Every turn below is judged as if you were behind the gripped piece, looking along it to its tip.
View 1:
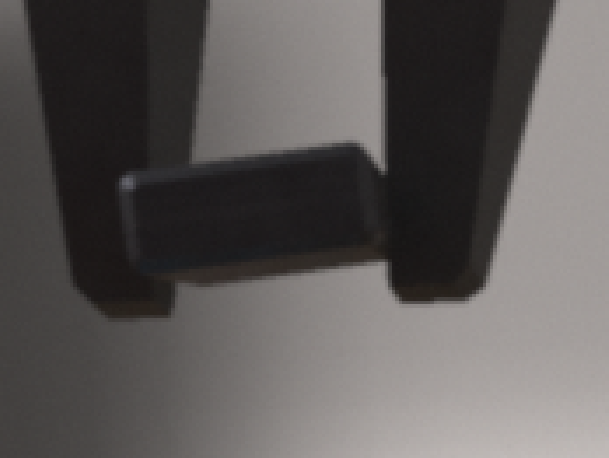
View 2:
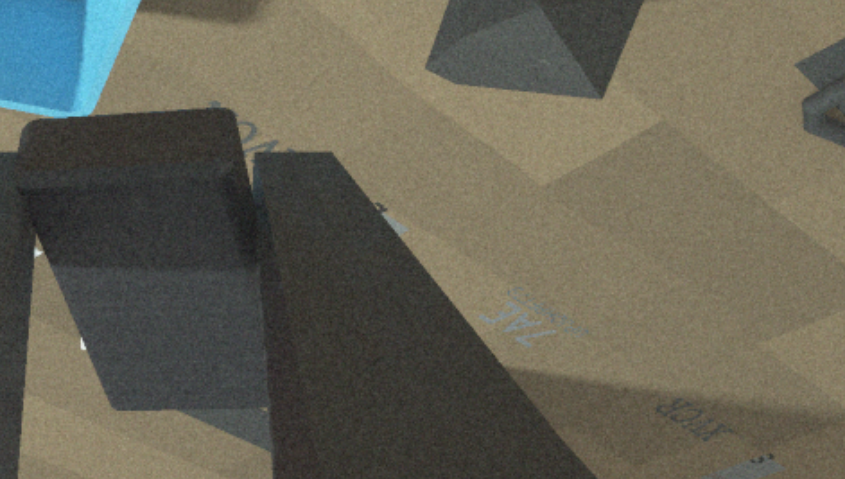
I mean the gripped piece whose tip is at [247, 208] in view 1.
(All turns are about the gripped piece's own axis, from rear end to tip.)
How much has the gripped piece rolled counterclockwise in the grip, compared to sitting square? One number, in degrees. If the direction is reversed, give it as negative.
-5
